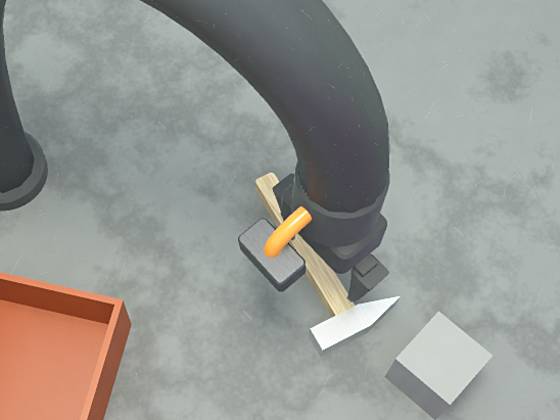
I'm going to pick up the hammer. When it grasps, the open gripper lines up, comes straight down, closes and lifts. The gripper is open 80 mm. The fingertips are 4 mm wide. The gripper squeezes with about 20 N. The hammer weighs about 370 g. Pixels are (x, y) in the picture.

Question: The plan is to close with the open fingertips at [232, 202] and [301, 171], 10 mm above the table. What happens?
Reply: It swings in the fingers, since they grip too far from its center of mass.
